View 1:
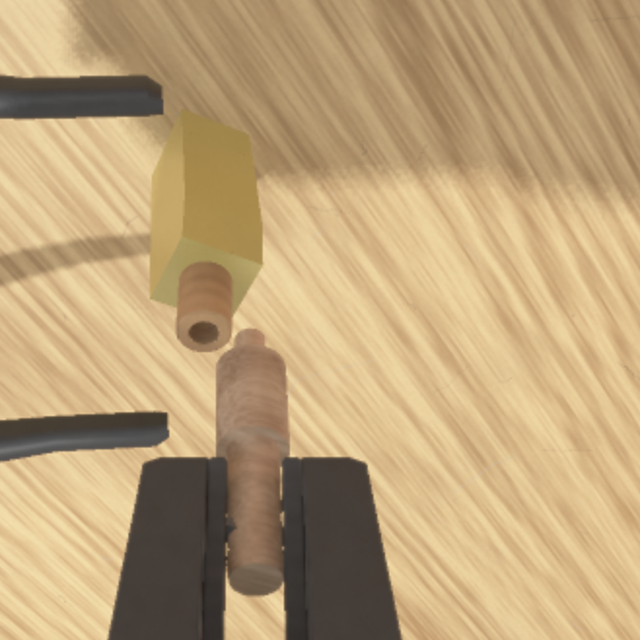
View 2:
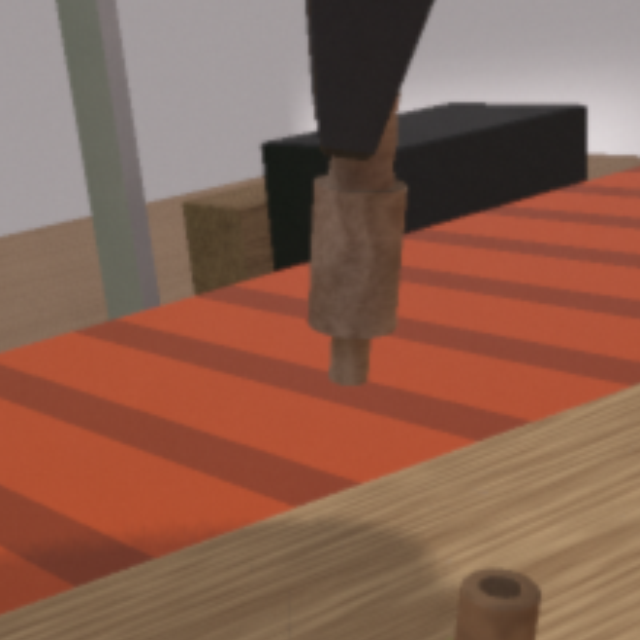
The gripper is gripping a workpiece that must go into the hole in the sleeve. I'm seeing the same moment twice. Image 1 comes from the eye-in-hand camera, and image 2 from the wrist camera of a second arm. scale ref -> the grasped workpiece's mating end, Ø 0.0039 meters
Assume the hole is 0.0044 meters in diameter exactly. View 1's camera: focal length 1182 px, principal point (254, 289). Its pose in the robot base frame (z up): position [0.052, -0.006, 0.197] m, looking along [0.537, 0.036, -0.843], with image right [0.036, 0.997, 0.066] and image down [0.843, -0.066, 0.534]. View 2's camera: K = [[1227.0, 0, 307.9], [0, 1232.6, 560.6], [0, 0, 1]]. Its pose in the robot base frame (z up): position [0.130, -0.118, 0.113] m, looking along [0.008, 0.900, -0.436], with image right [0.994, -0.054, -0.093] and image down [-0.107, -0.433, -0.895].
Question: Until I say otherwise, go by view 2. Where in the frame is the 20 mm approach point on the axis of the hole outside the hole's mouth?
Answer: (524, 402)
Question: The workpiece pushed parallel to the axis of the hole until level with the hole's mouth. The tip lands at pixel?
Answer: (339, 551)
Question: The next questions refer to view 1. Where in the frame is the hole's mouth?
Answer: (203, 333)
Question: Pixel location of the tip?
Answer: (250, 339)
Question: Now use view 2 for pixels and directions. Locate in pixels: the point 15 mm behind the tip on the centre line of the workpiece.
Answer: (358, 225)
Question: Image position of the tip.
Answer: (348, 379)
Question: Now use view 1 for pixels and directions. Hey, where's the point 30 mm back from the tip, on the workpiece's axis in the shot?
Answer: (254, 531)
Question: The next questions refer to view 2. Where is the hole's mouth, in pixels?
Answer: (501, 586)
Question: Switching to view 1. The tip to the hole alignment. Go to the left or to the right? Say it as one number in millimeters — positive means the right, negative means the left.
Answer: -6
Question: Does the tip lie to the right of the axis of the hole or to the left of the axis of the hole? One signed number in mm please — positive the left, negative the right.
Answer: -6
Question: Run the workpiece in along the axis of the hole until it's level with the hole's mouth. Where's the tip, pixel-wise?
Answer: (249, 245)
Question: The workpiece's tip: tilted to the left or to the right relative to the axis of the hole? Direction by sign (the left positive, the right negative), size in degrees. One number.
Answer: 1
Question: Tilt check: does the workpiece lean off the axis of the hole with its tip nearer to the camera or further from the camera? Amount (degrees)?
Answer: nearer, 1°
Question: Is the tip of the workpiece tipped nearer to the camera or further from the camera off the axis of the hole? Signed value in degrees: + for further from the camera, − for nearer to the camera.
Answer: -1
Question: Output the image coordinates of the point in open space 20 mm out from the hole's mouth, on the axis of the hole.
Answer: (200, 433)
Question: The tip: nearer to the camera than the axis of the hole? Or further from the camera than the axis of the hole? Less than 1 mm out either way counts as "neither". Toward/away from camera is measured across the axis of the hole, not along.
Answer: nearer
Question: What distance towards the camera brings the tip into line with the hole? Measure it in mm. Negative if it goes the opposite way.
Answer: -16
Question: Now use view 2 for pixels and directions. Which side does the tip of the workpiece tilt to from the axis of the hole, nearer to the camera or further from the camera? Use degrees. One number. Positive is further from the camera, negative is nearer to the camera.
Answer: -1
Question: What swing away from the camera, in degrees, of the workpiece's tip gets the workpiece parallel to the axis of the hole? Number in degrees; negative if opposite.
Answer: 1
